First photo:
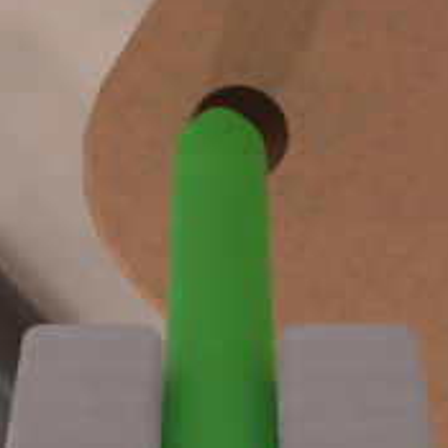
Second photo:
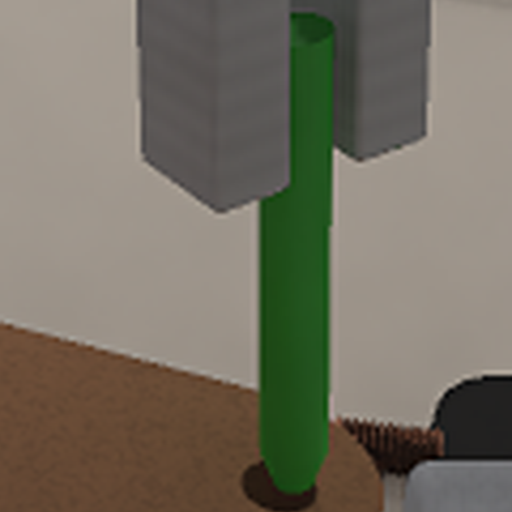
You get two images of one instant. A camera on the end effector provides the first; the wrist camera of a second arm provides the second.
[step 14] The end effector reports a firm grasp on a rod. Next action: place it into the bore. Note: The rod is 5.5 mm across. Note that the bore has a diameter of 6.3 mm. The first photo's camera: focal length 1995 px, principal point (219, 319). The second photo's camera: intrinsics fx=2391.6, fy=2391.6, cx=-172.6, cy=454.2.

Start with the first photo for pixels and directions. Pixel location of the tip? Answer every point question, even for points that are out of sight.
(219, 131)
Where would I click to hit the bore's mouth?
(238, 134)
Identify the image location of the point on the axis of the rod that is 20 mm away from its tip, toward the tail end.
(219, 290)
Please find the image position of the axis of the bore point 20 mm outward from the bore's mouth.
(206, 234)
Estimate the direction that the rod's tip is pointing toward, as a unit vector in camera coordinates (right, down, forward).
[0.00, -0.50, 0.86]
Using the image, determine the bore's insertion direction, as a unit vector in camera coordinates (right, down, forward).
[0.09, -0.35, 0.93]
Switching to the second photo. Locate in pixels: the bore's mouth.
(279, 486)
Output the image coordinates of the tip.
(293, 481)
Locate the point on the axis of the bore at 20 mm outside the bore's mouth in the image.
(325, 292)
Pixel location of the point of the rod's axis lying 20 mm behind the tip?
(294, 271)
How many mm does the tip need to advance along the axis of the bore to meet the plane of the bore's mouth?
0.5 mm
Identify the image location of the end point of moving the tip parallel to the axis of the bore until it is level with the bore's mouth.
(292, 485)
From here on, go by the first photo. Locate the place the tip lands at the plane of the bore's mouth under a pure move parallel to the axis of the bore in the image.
(220, 129)
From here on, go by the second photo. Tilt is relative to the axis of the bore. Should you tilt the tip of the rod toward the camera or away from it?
away
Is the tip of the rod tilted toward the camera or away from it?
toward
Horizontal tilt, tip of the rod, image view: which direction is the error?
Right
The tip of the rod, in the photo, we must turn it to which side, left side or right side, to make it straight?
left
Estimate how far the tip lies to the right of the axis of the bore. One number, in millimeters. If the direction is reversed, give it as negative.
1.0
